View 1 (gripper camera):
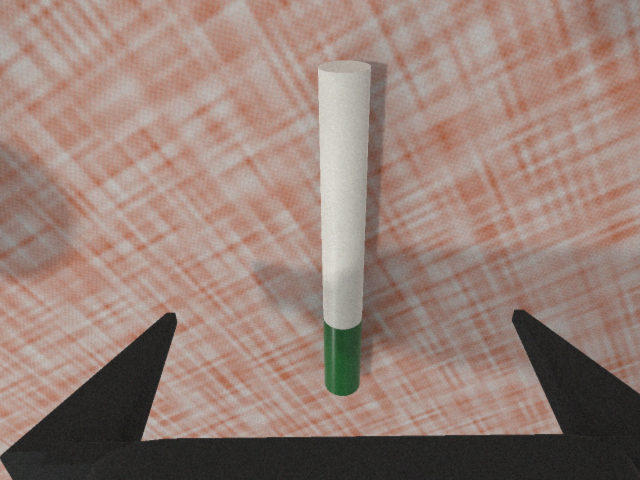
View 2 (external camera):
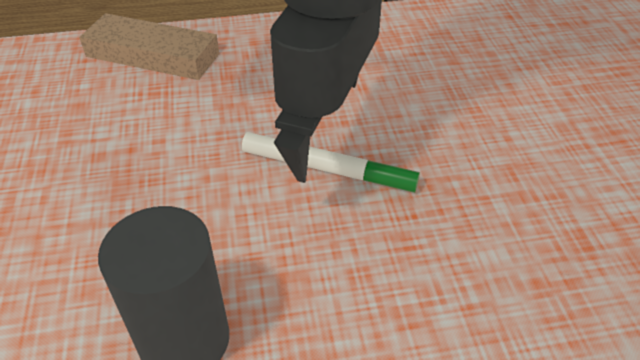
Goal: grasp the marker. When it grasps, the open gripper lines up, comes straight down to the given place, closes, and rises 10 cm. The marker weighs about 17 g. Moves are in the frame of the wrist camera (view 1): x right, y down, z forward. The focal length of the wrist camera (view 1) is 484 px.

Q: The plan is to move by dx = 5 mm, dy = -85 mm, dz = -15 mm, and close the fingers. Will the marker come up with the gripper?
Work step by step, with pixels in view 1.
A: Open fingertips: [177, 33] and [550, 32]
Their height above the table: 8 mm
Way in: clear.
Between the pads: nothing. They close 7 mm to the side of it.
Answer: No

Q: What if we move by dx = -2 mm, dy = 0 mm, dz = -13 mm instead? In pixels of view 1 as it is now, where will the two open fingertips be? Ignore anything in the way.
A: [157, 324] and [524, 321]

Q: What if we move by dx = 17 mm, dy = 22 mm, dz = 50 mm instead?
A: [252, 349] and [507, 347]

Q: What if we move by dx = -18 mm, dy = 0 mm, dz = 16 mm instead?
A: [138, 310] and [443, 307]

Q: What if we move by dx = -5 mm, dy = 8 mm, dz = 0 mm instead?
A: [161, 342] and [498, 339]
